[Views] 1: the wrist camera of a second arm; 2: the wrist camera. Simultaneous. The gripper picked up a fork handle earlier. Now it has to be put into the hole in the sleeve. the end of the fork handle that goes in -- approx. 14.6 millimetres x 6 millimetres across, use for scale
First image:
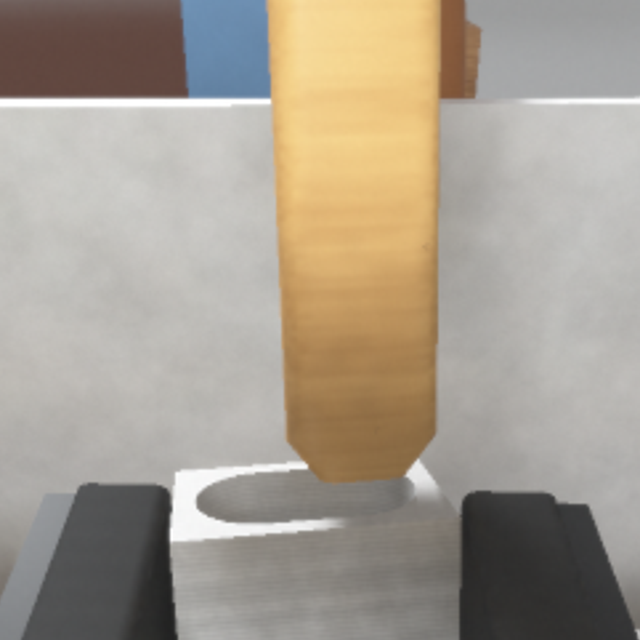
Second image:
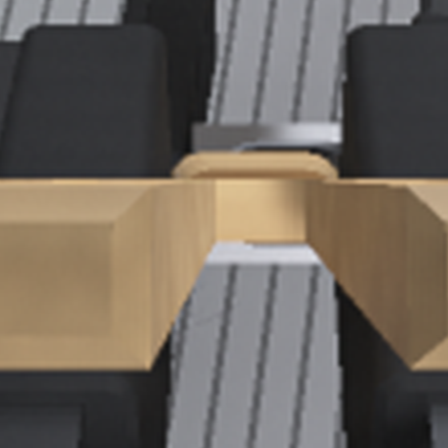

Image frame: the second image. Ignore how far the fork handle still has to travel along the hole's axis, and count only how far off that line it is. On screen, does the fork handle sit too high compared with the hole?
Yes

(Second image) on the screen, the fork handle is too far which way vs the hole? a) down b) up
b

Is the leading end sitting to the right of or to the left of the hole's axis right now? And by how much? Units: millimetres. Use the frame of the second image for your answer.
5.4 mm left

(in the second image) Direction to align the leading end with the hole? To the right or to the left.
right

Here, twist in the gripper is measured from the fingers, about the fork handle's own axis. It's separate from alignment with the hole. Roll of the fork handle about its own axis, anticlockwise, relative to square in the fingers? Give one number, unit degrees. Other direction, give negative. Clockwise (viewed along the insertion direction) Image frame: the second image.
0.0
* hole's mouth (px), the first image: (306, 492)
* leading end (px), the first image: (362, 474)
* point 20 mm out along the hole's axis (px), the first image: (299, 288)
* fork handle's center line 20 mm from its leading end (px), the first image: (358, 266)
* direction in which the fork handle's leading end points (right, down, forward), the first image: [0.03, 0.96, 0.27]
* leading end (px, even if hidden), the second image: (252, 184)
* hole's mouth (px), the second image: (294, 193)
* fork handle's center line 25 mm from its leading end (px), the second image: (253, 186)
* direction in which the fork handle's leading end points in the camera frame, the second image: [0.00, 0.20, 0.98]
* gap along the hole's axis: 1.9 mm
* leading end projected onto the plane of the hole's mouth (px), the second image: (252, 184)
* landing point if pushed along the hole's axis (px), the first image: (362, 492)
